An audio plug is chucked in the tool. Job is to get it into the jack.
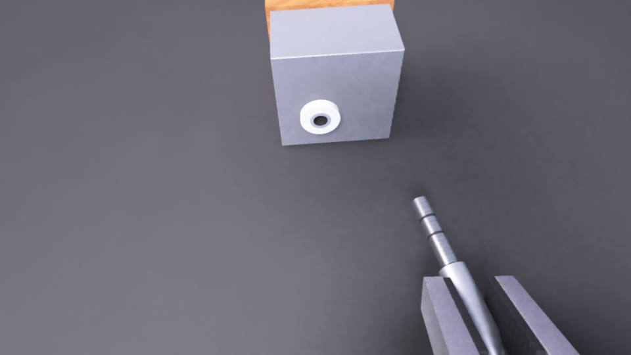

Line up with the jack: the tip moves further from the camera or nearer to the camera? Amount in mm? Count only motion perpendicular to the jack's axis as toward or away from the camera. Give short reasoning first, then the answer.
Tip at (418, 199), jack at (320, 120)
Gap along the axis ≈ 45.1 mm
Pushed straight in, it lands at (396, 117)
Its miss has a component of 12.0 px further from the camera
Scale that way ≈ 1.54 px/mm
Offset = 12.0 / 1.54 = 7.8 mm
Answer: Nearer, 7.8 mm
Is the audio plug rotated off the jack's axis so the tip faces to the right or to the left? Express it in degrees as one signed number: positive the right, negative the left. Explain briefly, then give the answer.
Tip at (418, 199)
50 mm back along its center line: (479, 325)
If it were straight, that would be at (453, 330)
The difference has a component of 27.3 px to the right
At about 3.26 px/mm, that's 27.3 / 3.26 = 8.4 mm
Its tail end leans asin(8.4 / 50) = 10° that way, so its tip points to the left
Answer: -10
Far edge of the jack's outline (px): (322, 125)
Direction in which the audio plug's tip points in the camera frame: [-0.24, -0.77, 0.59]
